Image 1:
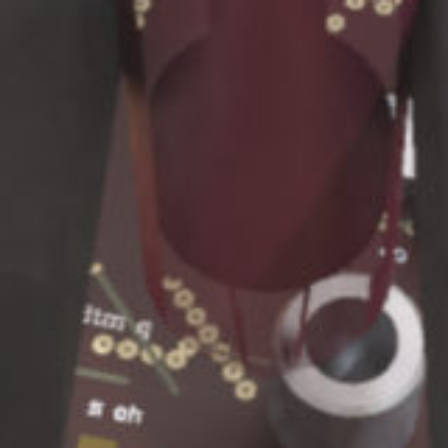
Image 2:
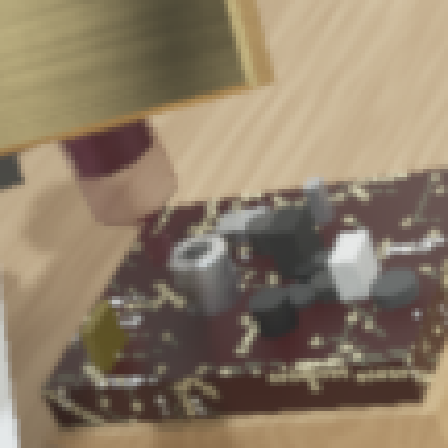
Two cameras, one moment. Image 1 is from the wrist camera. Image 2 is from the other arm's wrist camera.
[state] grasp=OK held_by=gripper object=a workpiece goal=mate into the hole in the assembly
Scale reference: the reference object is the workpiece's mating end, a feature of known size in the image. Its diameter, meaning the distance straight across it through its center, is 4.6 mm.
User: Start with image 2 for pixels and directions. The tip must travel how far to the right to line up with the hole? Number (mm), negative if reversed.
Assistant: +5
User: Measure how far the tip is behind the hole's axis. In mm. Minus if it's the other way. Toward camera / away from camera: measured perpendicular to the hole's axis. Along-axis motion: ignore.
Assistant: +1
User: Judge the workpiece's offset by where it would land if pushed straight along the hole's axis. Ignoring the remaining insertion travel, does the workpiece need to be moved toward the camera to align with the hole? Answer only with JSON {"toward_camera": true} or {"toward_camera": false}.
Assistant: {"toward_camera": true}
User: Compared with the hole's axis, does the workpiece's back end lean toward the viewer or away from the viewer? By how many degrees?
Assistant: away, 1°
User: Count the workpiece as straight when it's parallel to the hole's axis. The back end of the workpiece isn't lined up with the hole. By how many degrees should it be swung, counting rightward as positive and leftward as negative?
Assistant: +2°
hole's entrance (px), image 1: [351, 339]
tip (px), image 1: [270, 348]
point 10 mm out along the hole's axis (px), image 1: [361, 257]
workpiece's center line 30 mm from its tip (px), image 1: [268, 62]
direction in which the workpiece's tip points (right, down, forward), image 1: [-0.02, 0.62, 0.78]
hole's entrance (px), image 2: [195, 251]
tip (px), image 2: [165, 259]
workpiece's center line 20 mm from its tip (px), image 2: [111, 147]
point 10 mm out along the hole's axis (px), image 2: [171, 195]
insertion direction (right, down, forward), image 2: [0.37, 0.78, 0.51]
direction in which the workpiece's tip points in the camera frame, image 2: [0.39, 0.77, 0.50]
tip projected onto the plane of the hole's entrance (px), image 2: [165, 260]
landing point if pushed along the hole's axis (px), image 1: [270, 350]
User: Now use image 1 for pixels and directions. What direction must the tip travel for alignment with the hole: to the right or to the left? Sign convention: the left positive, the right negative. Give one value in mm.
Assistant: -5
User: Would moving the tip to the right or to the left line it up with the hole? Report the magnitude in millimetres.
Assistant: right, 5 mm
